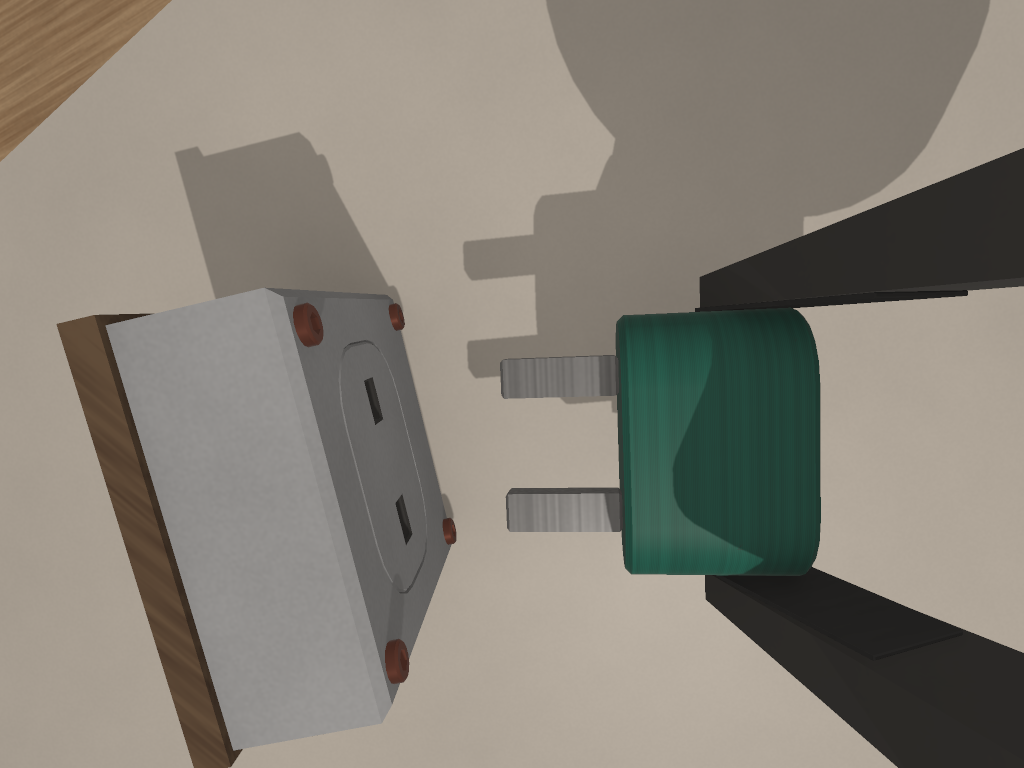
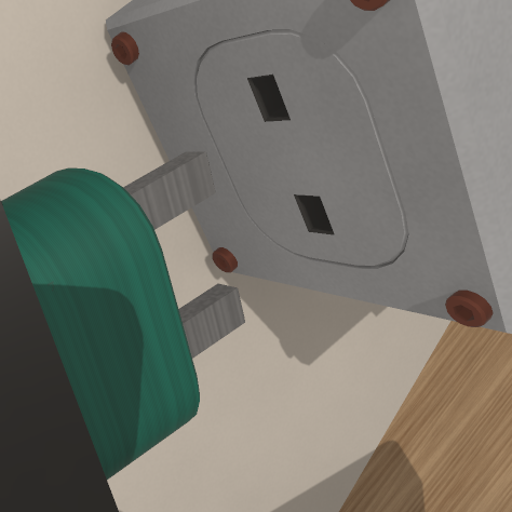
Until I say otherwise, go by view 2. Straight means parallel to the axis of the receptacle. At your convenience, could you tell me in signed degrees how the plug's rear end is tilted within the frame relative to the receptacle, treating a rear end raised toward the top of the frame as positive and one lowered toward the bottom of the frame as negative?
+6°

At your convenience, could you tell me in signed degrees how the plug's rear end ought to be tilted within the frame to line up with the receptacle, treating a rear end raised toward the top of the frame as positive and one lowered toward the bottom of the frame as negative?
-6°

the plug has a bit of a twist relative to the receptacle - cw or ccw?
cw

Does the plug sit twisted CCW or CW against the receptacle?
It sits twisted 3° CW.

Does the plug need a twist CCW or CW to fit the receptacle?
It needs a 3° twist CCW.

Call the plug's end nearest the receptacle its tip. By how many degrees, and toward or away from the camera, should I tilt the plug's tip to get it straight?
9 degrees, toward the camera.

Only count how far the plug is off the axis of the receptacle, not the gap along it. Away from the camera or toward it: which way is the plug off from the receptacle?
toward

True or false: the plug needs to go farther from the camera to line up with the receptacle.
True
